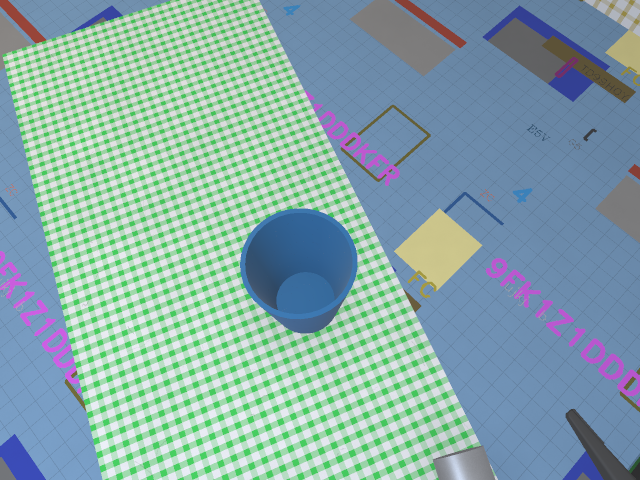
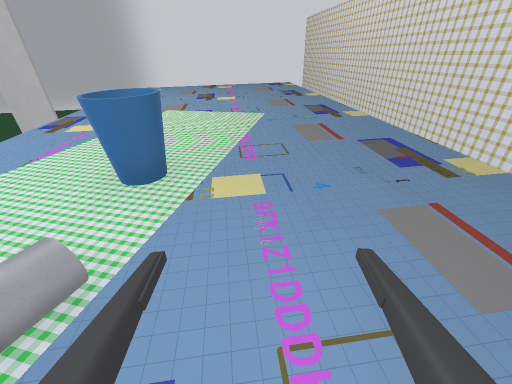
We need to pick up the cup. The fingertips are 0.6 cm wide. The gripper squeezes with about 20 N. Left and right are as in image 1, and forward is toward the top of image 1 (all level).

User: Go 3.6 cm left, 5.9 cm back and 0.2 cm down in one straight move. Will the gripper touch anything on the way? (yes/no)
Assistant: no
